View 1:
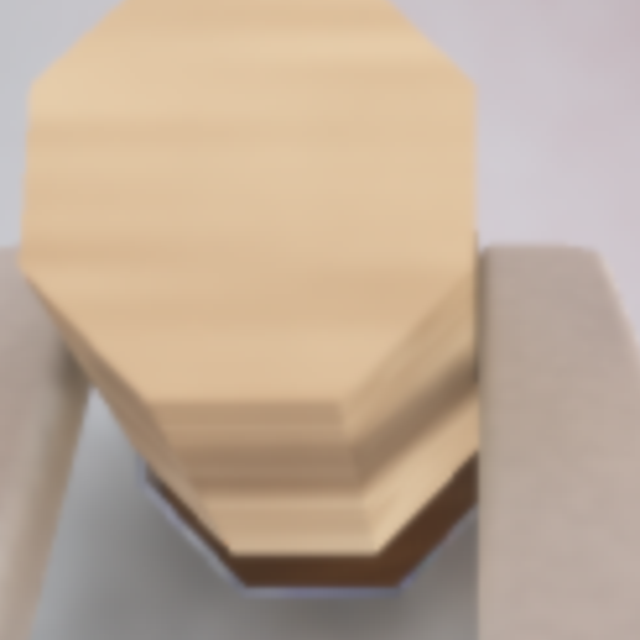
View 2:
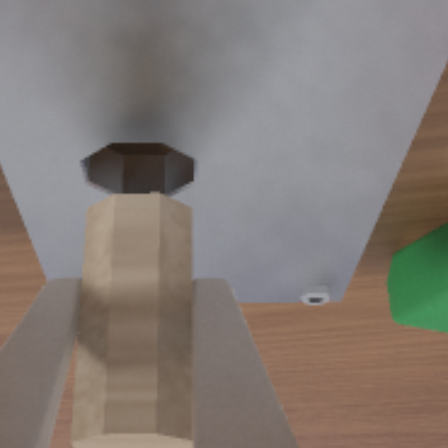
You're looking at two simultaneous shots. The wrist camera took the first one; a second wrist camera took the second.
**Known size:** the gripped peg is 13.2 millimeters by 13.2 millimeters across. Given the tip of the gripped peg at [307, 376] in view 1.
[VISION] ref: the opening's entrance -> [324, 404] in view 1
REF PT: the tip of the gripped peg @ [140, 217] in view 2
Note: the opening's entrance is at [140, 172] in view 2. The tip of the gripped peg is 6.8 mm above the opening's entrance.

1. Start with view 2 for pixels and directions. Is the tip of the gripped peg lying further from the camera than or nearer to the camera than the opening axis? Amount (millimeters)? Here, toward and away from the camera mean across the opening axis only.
0 mm
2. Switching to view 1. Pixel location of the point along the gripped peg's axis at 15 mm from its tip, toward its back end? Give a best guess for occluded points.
[281, 283]
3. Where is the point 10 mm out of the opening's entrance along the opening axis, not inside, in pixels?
[310, 351]
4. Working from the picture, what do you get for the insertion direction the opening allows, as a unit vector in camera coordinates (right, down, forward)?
[0.00, 0.39, 0.92]
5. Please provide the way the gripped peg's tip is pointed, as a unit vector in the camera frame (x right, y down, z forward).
[0.01, 0.39, 0.92]
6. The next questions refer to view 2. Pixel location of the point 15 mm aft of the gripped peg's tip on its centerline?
[137, 330]
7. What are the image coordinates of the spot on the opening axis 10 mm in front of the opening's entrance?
[137, 241]
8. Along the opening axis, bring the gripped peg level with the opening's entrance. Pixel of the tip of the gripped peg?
[142, 171]
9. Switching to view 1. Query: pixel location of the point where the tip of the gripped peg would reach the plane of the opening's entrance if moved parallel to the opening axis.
[317, 411]
